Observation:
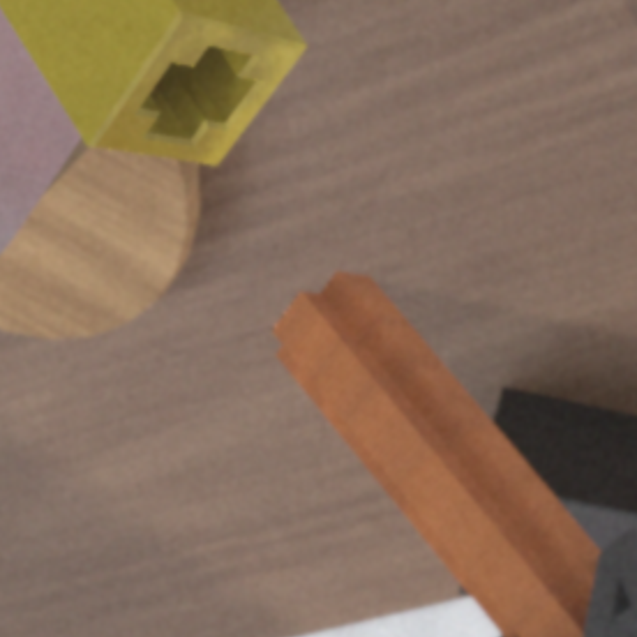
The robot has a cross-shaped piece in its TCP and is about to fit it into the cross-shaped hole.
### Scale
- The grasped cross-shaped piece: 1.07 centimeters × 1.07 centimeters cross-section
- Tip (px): (320, 313)
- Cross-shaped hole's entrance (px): (201, 97)
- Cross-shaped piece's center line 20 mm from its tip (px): (445, 464)
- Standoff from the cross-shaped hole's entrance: 27.1 mm
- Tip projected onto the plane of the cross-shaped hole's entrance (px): (179, 93)

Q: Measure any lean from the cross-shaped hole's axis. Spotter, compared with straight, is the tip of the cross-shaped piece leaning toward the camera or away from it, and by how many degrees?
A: Away from the camera, 4°

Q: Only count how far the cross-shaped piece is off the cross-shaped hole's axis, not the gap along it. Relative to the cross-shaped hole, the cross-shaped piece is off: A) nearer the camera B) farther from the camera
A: A

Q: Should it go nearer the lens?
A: No

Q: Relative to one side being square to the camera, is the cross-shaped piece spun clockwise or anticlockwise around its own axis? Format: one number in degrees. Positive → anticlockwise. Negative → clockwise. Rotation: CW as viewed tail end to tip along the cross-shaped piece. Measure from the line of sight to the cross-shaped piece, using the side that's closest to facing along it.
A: 26

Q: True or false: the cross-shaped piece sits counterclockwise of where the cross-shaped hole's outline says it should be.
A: False.

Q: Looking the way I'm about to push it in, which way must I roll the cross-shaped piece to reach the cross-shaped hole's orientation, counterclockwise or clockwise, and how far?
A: Counterclockwise, 4°.

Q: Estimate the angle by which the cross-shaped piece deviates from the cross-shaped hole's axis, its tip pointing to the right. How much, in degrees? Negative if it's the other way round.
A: -6

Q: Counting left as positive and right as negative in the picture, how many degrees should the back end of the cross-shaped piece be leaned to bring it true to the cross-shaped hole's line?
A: 6°
